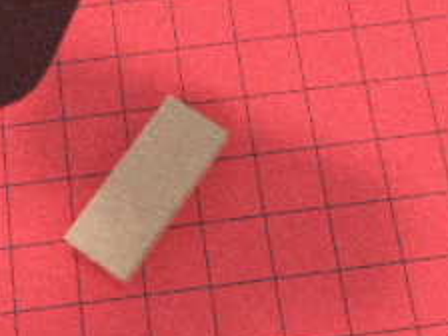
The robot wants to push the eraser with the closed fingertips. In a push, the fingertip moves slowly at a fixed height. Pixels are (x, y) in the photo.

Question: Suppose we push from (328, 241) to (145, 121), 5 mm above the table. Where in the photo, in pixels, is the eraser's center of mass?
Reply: (148, 189)

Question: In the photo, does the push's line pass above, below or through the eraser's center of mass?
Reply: Above it

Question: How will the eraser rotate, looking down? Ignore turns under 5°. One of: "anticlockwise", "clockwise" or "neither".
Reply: anticlockwise
